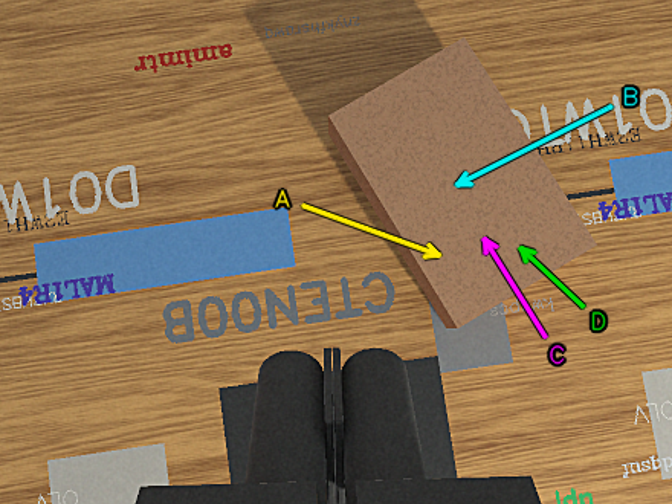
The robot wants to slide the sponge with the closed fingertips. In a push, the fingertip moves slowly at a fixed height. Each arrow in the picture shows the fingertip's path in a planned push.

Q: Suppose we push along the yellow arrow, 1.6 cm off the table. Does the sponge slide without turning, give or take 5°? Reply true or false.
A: false

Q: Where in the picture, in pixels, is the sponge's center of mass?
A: (454, 186)

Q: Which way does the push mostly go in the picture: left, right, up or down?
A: right

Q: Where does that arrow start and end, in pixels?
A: From (303, 205) to (438, 254)
